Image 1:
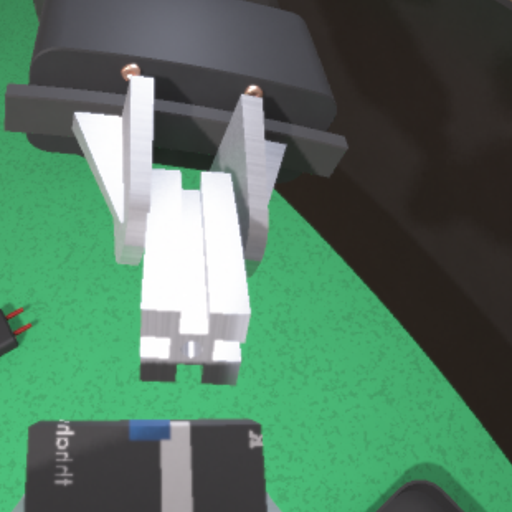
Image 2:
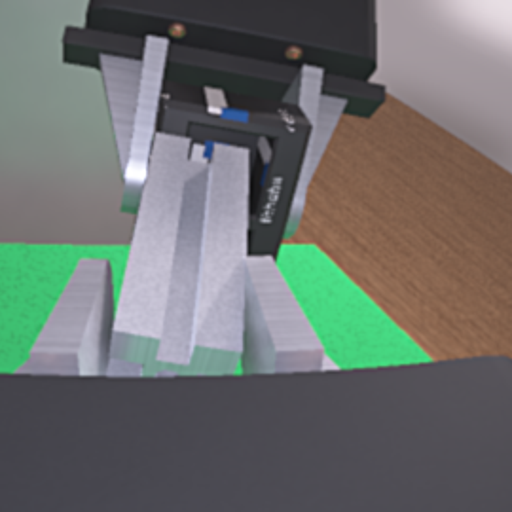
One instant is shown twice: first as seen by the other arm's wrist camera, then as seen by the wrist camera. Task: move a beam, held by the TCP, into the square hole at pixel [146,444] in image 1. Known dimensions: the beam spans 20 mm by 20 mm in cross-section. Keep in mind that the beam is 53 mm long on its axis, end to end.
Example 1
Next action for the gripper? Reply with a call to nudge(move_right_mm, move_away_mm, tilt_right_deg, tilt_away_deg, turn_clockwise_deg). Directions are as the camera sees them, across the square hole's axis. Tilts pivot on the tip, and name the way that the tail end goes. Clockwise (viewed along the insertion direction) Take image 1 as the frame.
nudge(-9.2, 3.7, -2, -18, 1)

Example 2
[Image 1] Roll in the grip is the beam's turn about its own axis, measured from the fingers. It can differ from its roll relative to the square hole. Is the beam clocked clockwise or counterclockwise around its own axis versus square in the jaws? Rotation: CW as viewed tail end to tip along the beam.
Clockwise
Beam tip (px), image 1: (191, 349)
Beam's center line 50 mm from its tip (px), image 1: (188, 210)
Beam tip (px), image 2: (194, 177)
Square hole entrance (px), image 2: (224, 172)
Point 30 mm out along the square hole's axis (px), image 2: (235, 224)
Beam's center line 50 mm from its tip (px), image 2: (170, 362)
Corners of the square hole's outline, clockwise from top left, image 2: (190, 124), (275, 140), (255, 217), (174, 203)
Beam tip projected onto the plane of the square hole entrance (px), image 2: (192, 150)
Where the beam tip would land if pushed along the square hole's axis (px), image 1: (195, 436)

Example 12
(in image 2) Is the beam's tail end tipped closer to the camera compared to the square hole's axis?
No
